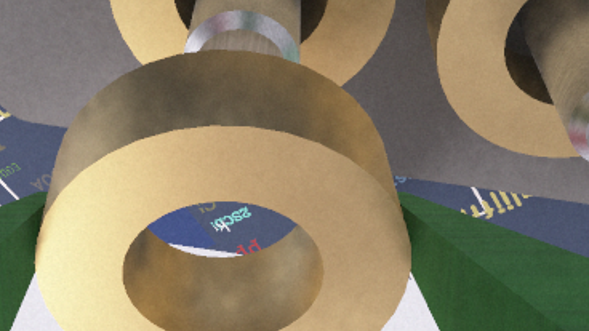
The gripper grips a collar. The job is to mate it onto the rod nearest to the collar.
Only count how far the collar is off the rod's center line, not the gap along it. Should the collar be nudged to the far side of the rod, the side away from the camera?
No

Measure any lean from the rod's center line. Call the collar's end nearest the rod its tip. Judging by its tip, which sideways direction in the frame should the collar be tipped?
Right

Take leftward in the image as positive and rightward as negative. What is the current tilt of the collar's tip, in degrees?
5°
